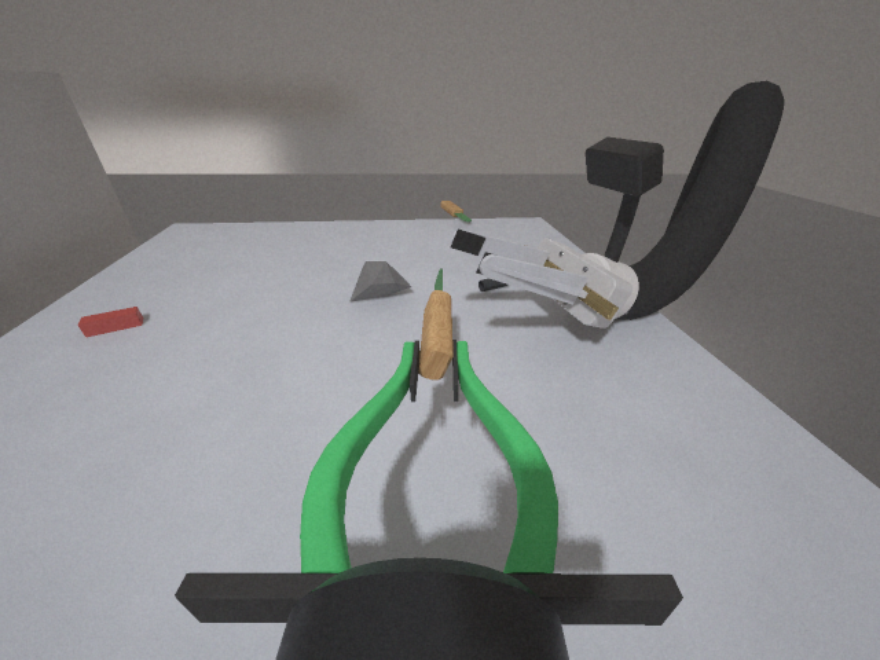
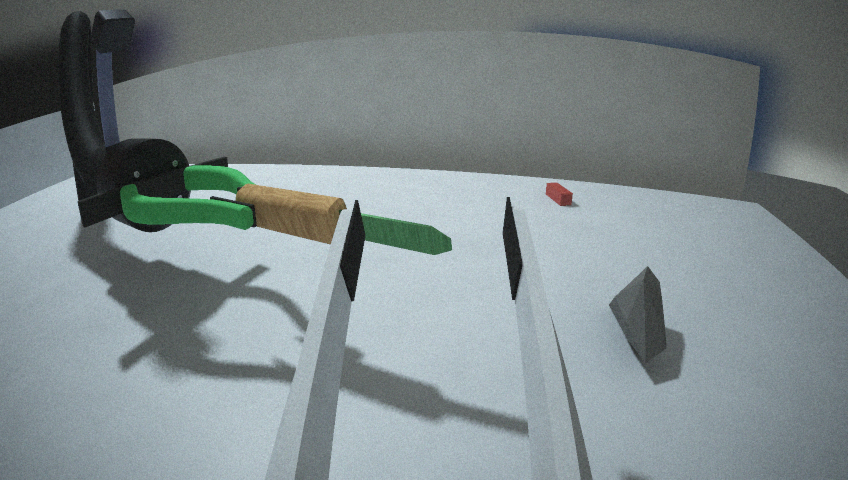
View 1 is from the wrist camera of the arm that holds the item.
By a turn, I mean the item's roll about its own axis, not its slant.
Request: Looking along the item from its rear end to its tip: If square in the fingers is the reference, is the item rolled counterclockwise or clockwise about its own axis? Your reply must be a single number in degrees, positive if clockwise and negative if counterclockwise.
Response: +21

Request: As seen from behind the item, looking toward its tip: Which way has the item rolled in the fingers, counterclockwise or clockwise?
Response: Clockwise
